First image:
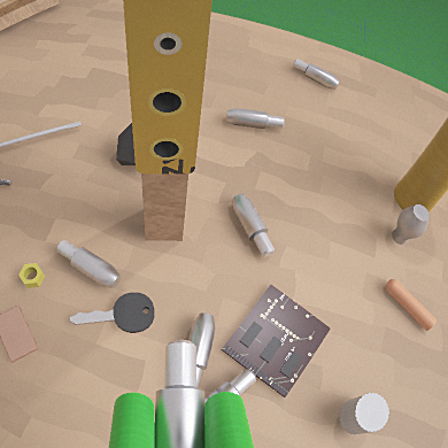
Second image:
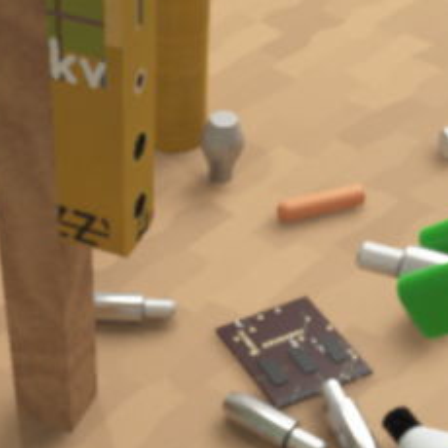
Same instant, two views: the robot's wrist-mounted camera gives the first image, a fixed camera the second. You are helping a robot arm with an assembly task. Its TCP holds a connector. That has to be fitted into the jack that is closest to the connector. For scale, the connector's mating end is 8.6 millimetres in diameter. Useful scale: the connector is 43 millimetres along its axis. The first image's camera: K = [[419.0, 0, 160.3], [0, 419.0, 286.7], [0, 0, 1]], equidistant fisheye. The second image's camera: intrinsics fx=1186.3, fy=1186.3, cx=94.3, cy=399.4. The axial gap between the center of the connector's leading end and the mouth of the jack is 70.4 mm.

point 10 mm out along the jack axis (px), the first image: (166, 170)
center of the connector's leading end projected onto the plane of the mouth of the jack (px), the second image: (145, 194)
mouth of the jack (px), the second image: (139, 206)
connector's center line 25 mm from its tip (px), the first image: (179, 433)
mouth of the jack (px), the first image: (166, 149)
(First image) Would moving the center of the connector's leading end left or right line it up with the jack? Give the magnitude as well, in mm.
left, 4 mm
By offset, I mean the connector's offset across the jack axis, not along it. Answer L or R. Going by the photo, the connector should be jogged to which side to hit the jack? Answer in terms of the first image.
L
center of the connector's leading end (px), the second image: (359, 254)
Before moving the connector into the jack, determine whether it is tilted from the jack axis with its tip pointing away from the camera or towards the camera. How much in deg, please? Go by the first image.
away, 2 degrees
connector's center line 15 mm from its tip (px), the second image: (408, 267)
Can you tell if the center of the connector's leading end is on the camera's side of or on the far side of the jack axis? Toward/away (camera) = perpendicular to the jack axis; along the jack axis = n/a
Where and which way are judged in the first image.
camera's side
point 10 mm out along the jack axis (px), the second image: (168, 214)
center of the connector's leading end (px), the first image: (180, 342)
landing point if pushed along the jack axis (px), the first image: (178, 146)
